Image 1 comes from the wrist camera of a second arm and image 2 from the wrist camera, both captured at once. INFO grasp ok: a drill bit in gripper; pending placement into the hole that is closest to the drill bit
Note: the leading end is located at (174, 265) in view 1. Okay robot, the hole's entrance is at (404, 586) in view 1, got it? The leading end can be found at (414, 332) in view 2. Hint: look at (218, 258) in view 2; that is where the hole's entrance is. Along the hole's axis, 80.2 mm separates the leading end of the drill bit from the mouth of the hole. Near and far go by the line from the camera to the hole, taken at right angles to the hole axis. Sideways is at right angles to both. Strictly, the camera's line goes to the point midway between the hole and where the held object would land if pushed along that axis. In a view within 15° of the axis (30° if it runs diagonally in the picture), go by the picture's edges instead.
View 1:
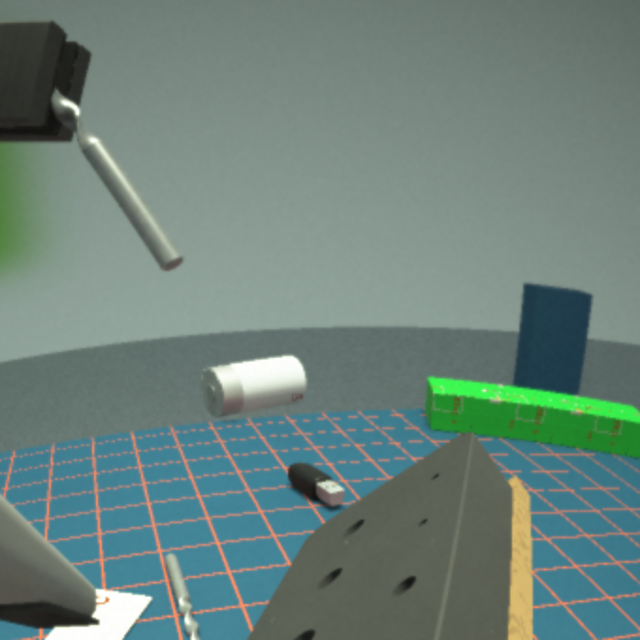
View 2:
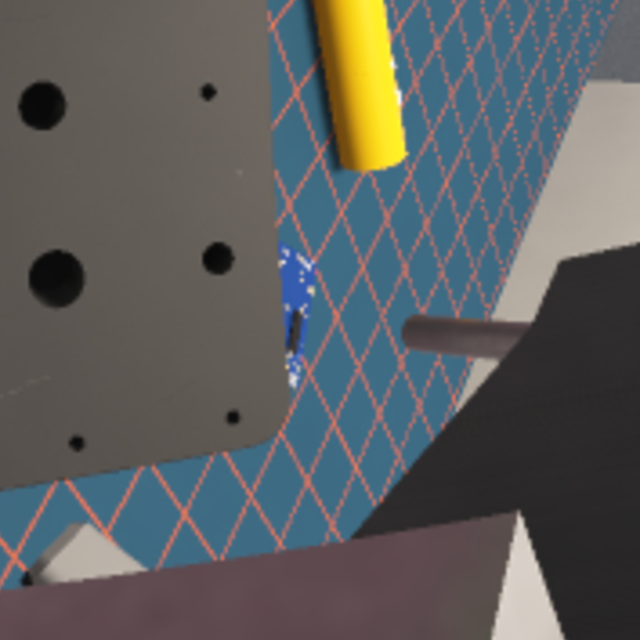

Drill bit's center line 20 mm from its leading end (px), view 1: (123, 190)
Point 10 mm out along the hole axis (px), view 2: (230, 267)
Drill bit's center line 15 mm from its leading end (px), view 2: (476, 338)
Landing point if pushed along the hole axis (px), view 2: (256, 243)
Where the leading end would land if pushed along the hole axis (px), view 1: (435, 564)
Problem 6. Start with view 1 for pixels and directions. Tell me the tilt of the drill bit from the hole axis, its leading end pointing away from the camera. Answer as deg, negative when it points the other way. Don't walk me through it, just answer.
-4
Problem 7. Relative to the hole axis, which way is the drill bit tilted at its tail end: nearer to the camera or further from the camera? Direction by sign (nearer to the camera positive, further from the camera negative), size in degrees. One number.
-4
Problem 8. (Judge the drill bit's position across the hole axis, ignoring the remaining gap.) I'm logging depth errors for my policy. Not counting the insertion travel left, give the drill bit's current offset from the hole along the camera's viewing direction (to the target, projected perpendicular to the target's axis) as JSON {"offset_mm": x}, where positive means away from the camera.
{"offset_mm": -1}
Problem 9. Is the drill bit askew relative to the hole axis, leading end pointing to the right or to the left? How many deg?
12° left
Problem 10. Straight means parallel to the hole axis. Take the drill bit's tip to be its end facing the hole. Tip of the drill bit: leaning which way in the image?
Left
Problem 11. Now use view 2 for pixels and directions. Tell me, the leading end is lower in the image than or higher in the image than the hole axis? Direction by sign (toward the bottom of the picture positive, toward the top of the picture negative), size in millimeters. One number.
-6
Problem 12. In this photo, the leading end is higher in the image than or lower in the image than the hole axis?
Higher
